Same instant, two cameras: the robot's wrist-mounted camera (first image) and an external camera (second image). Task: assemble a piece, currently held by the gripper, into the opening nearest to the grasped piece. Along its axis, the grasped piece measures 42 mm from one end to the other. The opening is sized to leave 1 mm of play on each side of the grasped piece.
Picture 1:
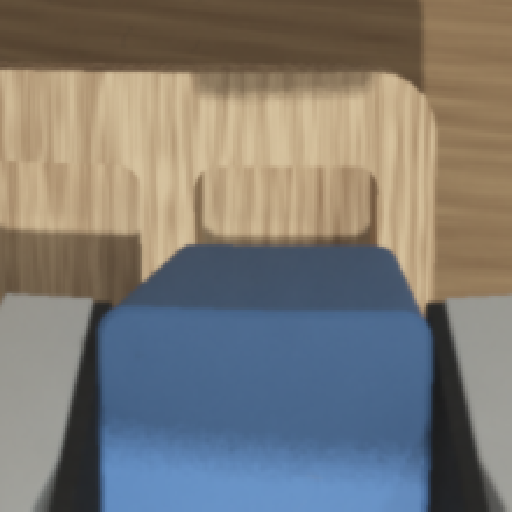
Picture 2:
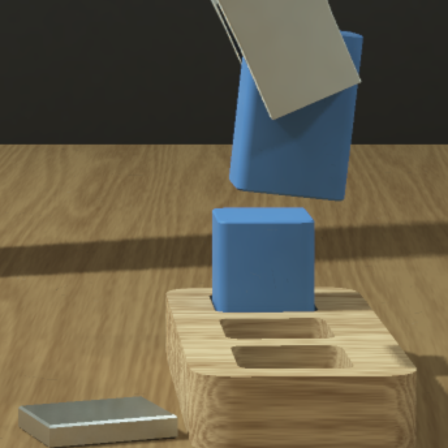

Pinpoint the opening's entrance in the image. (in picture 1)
(286, 254)
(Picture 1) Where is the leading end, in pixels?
(284, 353)
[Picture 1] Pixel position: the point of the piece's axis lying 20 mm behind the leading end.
(275, 398)
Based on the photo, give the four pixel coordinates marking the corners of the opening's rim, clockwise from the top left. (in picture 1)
(194, 166), (377, 165), (376, 337), (196, 337)
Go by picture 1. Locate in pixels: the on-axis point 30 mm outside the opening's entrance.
(284, 310)
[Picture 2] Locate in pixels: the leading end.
(285, 190)
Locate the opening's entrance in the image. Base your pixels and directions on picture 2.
(290, 356)
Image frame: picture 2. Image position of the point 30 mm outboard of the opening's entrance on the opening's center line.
(290, 241)
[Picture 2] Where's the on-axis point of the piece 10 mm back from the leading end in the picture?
(289, 152)
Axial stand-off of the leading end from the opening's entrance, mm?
43.1 mm
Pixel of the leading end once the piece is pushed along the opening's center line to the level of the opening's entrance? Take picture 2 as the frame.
(285, 356)
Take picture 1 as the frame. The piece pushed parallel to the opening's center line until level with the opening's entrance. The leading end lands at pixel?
(286, 263)
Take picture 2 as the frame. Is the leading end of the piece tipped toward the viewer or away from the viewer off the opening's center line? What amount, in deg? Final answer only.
Toward, 3°
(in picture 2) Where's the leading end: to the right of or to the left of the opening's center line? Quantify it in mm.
Left, 1.4 mm
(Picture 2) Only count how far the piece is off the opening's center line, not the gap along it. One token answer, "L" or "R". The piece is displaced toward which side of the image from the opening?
L
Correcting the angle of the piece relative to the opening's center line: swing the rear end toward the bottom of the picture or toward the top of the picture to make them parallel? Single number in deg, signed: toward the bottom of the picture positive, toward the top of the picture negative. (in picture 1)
7
